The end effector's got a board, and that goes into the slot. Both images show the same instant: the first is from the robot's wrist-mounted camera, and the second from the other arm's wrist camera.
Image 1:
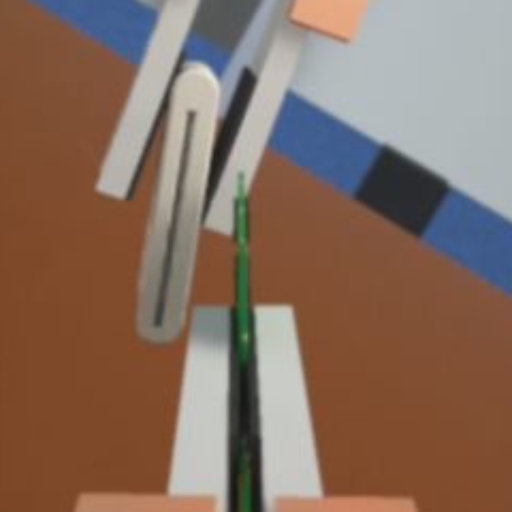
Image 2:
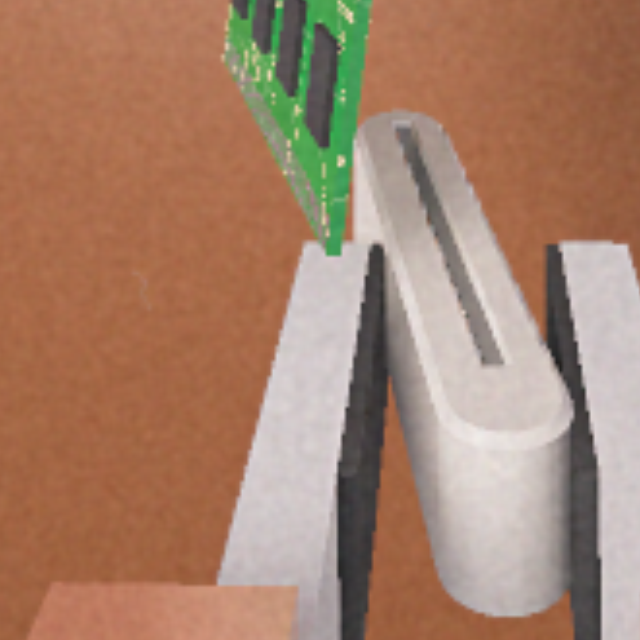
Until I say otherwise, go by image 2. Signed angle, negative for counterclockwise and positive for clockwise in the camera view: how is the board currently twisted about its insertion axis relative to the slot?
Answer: -10°

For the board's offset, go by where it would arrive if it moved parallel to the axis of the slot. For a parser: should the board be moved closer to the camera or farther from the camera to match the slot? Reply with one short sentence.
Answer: It should be moved closer to the camera.

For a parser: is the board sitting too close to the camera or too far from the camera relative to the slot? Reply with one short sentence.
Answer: It is too far from the camera.

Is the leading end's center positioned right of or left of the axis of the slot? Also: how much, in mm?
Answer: left, 20.4 mm

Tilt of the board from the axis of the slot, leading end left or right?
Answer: left

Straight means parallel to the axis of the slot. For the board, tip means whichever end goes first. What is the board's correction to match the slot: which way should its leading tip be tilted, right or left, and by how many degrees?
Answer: Right, 7 degrees
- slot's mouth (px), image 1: (174, 220)
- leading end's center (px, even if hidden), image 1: (242, 282)
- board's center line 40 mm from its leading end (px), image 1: (243, 368)
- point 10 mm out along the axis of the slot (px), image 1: (176, 234)
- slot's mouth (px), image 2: (439, 219)
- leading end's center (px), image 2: (272, 142)
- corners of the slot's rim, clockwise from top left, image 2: (394, 123), (409, 122), (505, 358), (484, 361)
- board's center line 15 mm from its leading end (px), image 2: (286, 24)
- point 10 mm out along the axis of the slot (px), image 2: (439, 136)
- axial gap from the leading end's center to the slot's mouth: 5.9 mm
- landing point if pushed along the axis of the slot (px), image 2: (272, 188)
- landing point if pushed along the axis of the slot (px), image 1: (239, 272)

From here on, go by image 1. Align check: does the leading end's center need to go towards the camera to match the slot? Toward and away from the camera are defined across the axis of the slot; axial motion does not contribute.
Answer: yes
